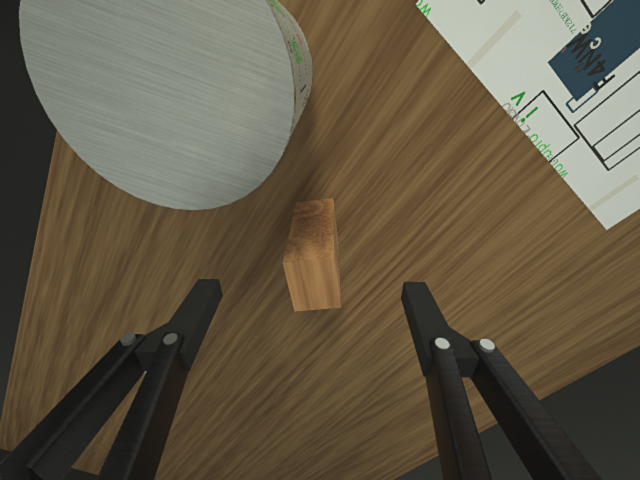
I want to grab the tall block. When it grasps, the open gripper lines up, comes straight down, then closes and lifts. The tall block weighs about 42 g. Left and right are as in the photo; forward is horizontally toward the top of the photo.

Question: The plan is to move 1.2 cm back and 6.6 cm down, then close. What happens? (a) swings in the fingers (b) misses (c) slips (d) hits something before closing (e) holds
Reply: e
